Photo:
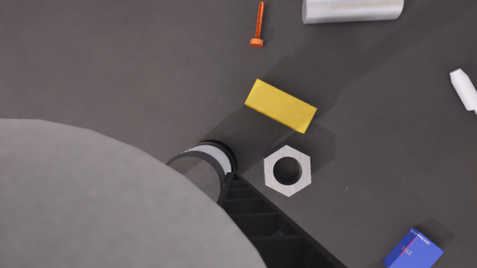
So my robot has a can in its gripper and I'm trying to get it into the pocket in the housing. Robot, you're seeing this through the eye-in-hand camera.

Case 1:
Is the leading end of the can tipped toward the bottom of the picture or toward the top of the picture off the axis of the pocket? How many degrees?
0 degrees
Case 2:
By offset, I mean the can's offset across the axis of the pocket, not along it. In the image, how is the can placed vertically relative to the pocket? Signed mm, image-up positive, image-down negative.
+1 mm
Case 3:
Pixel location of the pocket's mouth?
[206, 170]
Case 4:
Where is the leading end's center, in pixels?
[207, 168]
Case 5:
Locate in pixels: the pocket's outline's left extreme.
[179, 170]
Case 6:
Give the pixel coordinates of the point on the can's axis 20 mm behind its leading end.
[201, 174]
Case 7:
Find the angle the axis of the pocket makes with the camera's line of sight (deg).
14
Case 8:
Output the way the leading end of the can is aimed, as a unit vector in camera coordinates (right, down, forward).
[0.05, -0.05, 1.00]
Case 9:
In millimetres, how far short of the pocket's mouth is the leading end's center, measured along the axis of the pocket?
Can't tell exactly when looking along the axis: roughly 0 to 9 mm. A side view would help.
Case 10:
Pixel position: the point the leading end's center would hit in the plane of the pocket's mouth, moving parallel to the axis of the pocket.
[207, 168]
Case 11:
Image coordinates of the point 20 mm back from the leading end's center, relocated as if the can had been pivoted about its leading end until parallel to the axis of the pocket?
[201, 174]
